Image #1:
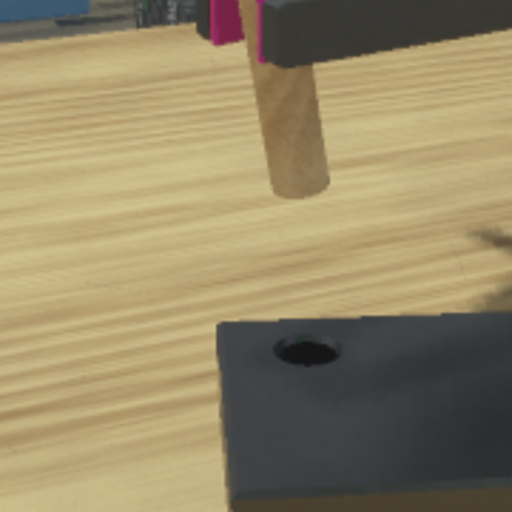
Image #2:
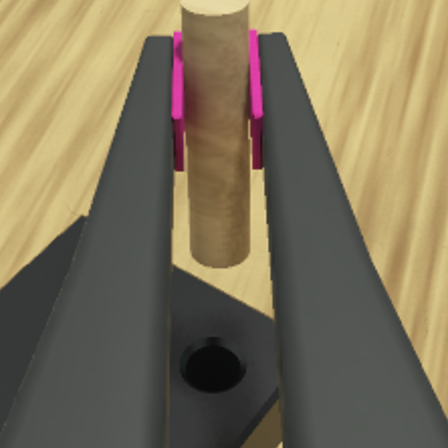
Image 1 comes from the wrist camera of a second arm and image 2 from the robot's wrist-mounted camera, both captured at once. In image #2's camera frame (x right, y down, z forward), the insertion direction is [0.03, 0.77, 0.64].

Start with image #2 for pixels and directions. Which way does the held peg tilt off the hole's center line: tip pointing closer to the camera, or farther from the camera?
Closer
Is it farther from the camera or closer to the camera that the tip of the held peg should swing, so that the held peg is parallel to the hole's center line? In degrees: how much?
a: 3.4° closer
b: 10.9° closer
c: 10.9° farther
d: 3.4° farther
c
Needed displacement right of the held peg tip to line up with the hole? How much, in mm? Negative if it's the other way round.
-1.9
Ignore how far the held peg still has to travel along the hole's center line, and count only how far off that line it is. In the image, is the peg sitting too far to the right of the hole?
Yes
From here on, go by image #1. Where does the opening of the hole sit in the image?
[308, 349]
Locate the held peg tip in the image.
[300, 184]
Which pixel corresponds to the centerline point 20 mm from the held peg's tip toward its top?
[283, 77]
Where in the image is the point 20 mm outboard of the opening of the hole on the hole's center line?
[308, 249]
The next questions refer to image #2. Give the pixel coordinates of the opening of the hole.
[213, 364]
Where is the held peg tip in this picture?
[220, 249]
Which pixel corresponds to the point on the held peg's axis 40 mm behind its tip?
[215, 36]
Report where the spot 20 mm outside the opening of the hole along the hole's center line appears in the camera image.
[210, 295]
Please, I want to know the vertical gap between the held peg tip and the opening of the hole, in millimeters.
31.6 mm
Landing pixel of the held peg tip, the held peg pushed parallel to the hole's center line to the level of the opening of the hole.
[223, 363]
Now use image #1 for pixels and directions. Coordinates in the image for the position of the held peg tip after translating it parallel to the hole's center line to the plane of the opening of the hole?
[300, 346]
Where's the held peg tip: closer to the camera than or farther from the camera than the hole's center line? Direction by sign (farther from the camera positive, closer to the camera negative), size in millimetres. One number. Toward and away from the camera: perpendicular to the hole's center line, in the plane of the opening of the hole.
1.3
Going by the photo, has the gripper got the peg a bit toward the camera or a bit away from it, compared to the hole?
A bit away from the camera, 1.3 mm.
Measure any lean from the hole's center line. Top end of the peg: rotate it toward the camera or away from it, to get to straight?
Away
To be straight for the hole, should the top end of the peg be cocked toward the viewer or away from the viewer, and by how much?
Away from the viewer, 7.2°
